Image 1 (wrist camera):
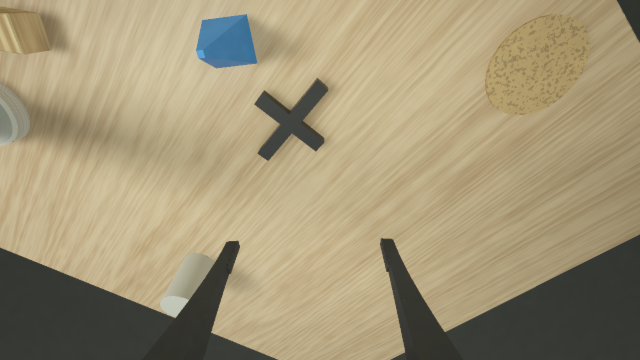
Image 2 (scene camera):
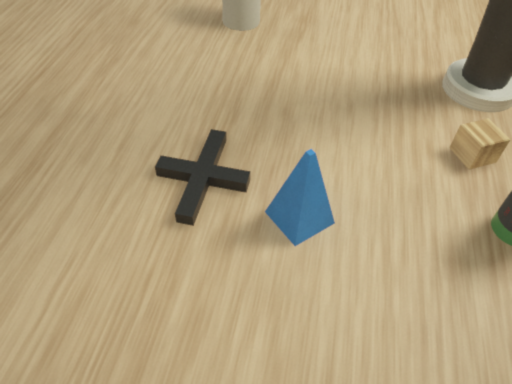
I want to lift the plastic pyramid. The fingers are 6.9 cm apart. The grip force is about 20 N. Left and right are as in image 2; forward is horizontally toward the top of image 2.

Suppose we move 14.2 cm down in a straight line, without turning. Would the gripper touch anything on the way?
No
